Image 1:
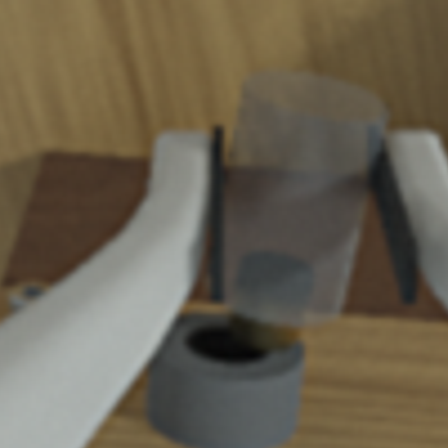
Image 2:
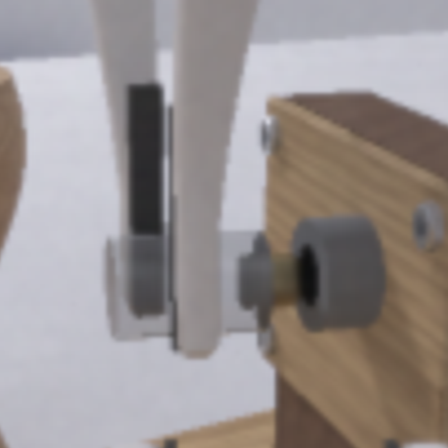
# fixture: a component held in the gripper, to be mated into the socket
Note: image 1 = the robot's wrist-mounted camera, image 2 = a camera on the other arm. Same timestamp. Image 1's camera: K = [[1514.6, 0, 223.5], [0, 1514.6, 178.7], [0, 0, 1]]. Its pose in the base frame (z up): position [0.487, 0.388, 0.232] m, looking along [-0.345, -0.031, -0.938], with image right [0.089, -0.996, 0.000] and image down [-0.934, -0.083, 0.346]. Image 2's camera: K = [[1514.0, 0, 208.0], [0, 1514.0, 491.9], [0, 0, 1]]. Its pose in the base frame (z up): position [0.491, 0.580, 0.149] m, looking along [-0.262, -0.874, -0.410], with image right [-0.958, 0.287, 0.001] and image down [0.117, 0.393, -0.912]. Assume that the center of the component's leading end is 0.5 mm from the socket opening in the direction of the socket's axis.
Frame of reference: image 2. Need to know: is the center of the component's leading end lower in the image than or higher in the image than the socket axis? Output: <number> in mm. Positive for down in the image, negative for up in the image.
0
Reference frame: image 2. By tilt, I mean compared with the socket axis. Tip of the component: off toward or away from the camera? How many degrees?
Toward, 5°
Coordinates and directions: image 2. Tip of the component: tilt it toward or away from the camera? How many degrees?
Away, 5°
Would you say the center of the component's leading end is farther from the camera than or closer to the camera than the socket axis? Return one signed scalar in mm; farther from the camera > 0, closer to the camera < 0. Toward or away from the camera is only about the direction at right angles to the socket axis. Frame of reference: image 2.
4
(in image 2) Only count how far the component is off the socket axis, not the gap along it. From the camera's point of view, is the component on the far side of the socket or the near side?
The far side
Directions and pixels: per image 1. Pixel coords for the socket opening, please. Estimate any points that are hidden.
(228, 344)
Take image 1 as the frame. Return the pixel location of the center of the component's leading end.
(262, 336)
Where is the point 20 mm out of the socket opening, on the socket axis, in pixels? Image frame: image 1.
(246, 166)
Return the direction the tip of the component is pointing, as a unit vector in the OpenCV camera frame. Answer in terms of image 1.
[-0.19, 0.92, 0.35]
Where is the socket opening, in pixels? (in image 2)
(308, 275)
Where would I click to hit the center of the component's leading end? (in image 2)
(296, 279)
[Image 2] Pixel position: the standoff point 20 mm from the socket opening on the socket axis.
(174, 287)
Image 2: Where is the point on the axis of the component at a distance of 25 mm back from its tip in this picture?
(127, 287)
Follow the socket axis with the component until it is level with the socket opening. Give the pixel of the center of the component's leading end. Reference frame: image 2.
(299, 279)
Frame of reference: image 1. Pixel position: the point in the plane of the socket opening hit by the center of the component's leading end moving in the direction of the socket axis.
(262, 340)
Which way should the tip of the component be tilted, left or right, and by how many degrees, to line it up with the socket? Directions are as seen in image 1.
Right, 6 degrees
